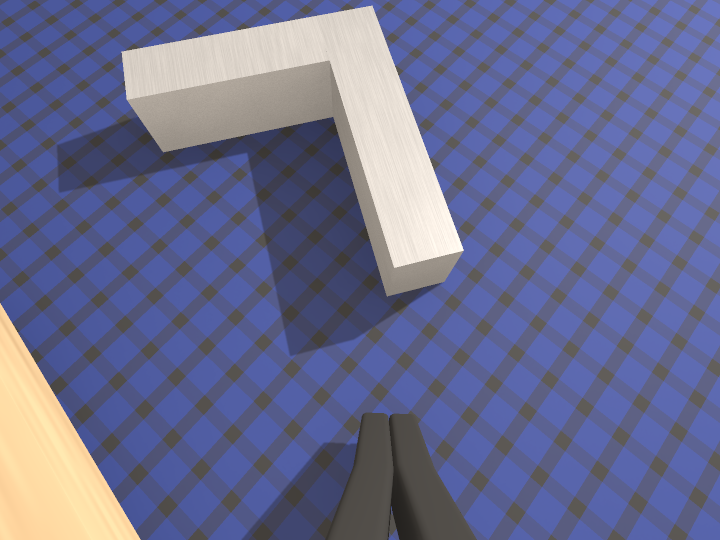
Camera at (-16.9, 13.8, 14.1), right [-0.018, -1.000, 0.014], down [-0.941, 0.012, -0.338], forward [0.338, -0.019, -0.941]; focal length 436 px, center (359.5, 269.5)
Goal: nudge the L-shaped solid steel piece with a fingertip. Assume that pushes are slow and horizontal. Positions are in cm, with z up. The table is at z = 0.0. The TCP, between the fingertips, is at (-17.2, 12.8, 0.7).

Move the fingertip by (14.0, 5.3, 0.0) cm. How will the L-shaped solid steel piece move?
It slides, and turns clockwise by about 20° (seen from above).
